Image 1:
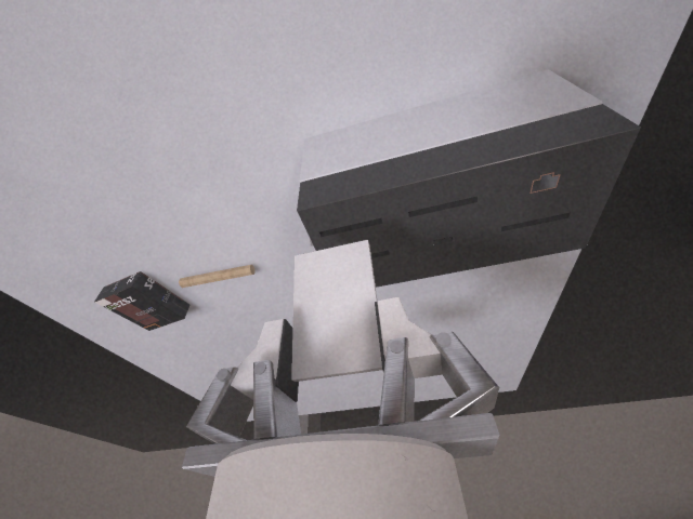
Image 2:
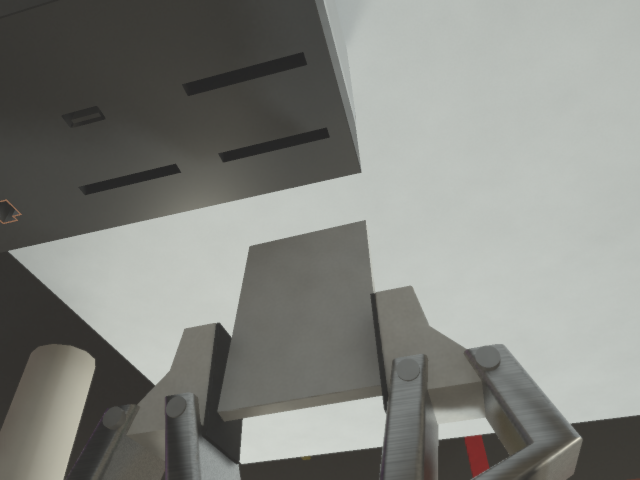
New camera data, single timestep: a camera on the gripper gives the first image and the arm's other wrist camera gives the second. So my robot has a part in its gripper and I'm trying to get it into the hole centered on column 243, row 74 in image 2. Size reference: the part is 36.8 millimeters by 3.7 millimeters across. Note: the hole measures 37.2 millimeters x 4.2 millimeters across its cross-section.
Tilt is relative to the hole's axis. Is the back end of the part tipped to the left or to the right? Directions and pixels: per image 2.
left
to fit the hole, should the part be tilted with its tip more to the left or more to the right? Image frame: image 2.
left
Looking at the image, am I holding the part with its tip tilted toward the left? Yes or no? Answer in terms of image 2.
No
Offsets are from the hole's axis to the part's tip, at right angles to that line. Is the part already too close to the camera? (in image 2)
No
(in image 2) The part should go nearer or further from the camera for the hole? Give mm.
Nearer, 35.6 mm.
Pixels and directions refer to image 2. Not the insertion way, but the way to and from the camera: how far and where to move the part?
35.6 mm closer to the camera
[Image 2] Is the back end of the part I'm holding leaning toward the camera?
Yes.
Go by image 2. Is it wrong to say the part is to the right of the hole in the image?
No
